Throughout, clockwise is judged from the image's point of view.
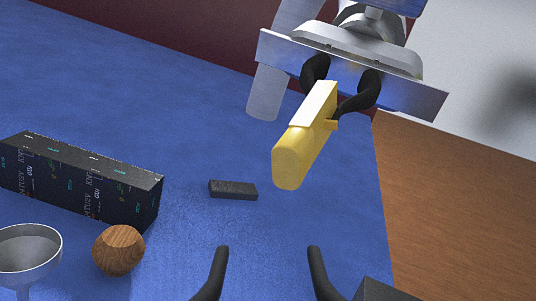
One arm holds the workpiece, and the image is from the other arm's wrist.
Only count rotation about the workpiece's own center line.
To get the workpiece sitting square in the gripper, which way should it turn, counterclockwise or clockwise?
Clockwise
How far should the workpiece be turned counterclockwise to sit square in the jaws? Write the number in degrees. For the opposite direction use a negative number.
-17
